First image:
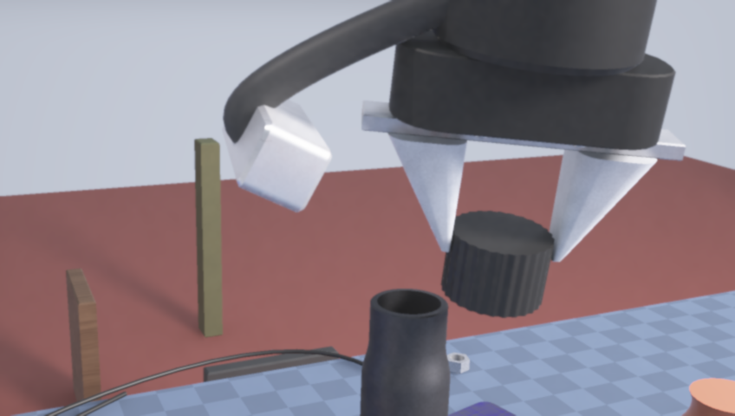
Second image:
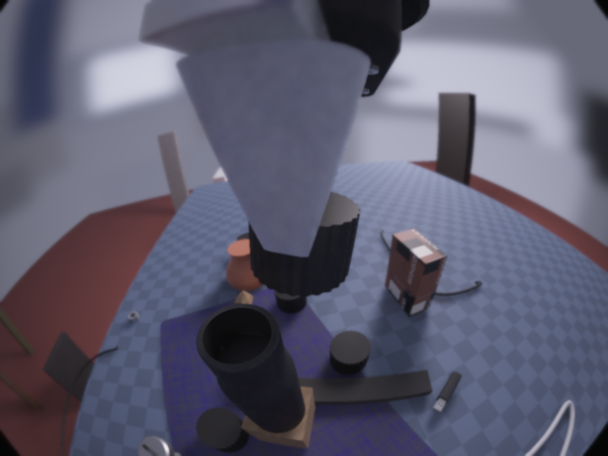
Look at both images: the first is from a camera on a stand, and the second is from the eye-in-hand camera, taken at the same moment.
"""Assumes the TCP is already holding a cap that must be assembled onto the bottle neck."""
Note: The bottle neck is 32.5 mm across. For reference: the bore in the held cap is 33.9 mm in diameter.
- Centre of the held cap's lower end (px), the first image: (491, 291)
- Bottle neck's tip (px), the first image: (409, 302)
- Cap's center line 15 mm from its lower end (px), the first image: (497, 257)
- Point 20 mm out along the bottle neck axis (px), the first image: (411, 256)
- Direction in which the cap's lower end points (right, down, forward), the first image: [-0.10, 0.91, 0.39]
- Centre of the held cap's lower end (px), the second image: (299, 263)
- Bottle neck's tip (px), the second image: (236, 333)
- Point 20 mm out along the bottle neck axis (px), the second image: (219, 296)
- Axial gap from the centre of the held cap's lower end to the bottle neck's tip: 12.4 mm
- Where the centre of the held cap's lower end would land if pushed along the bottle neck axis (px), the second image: (302, 285)
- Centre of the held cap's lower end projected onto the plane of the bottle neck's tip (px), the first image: (488, 321)
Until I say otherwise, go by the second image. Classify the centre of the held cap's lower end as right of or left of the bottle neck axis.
Right
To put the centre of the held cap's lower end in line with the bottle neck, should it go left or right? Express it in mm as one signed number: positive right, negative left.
-30.5
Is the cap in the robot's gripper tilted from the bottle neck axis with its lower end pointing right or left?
Left
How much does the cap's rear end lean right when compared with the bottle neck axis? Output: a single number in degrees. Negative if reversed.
9
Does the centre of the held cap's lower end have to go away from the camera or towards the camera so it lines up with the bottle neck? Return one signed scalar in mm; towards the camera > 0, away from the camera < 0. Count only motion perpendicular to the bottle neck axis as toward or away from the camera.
17.9
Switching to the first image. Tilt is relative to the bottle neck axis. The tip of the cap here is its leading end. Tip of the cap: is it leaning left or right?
Left.
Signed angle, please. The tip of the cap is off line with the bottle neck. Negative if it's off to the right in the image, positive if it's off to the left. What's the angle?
5°
